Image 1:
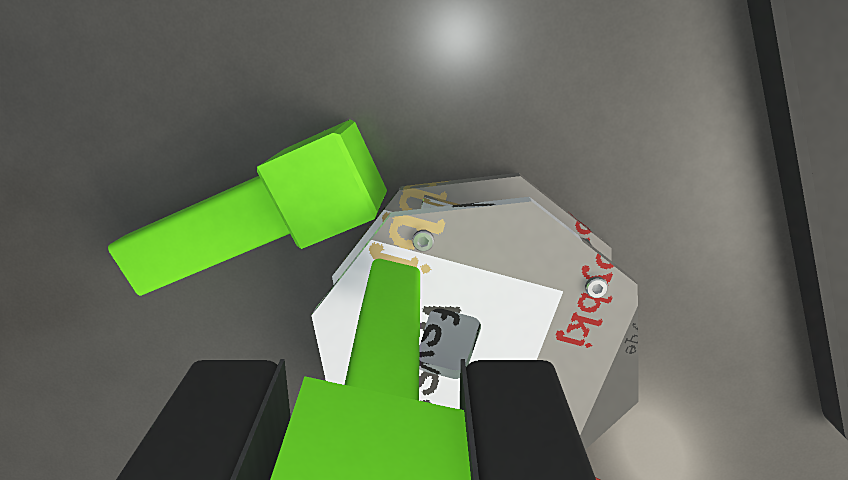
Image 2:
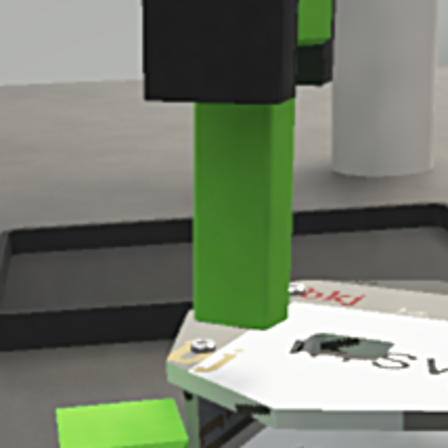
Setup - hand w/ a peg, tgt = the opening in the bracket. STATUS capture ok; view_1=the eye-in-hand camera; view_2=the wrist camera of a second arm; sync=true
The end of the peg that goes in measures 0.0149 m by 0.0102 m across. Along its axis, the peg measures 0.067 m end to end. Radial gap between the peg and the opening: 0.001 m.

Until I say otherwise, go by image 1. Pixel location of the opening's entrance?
[447, 344]

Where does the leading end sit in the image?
[389, 293]

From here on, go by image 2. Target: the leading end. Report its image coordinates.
[241, 320]

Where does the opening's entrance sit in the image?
[344, 346]

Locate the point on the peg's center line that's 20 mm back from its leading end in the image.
[242, 206]

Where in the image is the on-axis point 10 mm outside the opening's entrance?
[344, 294]

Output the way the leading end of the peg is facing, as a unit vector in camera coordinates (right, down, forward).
[-0.01, 0.94, 0.35]

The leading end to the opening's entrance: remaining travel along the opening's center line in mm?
8.3 mm

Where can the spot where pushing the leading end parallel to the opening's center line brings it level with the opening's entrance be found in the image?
[242, 364]

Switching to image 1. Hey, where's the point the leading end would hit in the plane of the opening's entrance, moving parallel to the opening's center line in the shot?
[393, 277]

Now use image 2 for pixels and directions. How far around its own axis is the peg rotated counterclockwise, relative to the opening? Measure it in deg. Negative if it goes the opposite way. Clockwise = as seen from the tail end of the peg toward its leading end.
0

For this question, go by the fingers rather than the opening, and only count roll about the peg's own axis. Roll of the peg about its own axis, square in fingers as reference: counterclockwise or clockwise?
Clockwise

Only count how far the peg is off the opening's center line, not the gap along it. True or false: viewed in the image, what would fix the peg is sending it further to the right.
True

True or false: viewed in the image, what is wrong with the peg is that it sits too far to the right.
False

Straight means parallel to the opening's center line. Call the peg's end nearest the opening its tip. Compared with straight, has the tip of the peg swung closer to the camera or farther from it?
closer

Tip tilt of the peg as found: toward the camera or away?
As found, the tip is tilted 3° toward the camera.

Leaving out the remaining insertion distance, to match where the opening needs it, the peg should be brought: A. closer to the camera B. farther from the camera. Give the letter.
B

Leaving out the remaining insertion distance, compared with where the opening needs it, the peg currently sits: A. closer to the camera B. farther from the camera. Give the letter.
A

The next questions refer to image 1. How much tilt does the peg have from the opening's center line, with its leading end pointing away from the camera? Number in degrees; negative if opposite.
-1
